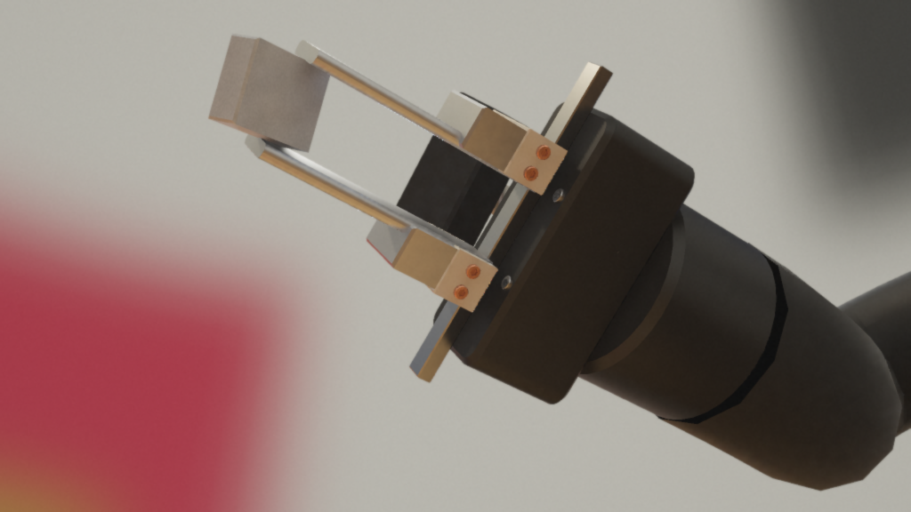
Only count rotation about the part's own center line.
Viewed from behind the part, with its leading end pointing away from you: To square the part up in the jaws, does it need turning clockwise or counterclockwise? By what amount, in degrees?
16.6° counterclockwise
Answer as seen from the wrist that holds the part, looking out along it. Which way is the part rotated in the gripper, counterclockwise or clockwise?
Clockwise
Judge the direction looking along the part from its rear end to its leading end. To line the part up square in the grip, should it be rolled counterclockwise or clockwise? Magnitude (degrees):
16.6° counterclockwise
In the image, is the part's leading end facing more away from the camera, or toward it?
Toward
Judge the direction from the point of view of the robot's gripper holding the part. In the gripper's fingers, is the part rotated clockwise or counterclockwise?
Clockwise
